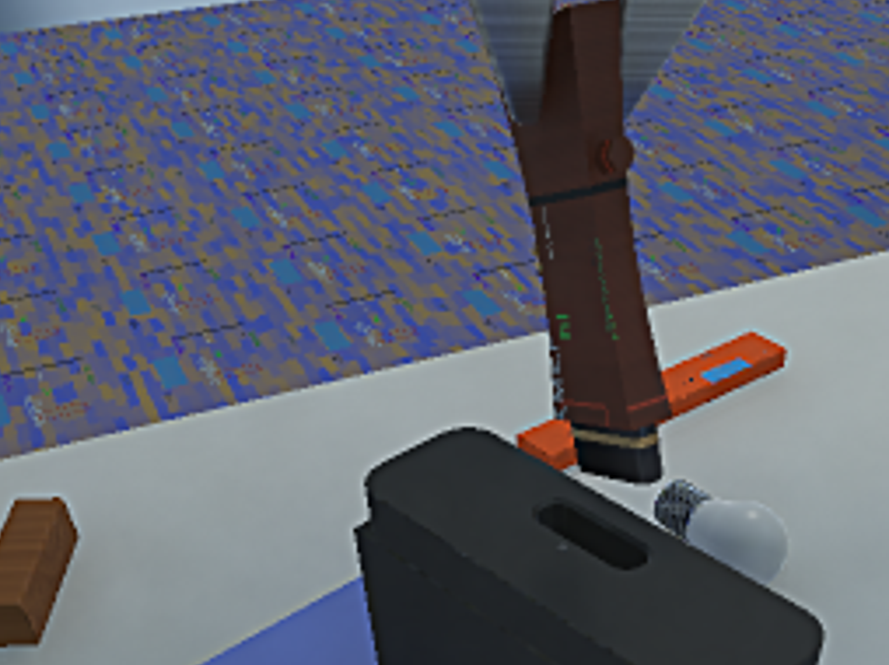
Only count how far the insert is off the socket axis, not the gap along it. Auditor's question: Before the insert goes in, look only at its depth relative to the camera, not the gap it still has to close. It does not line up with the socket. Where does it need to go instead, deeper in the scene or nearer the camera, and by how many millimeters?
Deeper in the scene, 7.5 mm
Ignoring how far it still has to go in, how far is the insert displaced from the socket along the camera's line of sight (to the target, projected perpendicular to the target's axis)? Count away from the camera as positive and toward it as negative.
-7.5 mm
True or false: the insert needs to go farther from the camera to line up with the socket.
True
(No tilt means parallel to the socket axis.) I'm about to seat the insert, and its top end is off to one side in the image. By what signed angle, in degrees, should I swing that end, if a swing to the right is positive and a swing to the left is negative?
12°
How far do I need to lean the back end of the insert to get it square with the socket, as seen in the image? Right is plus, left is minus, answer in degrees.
12°
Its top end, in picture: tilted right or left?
left
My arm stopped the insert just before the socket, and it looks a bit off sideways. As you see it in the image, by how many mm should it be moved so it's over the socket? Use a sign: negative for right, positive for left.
+5.3 mm
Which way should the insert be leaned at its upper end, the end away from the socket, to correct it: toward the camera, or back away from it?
Toward the camera
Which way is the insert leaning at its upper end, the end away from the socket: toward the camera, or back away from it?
Back away from it
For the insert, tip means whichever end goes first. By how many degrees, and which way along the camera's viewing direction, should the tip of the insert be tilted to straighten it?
18° away from the camera
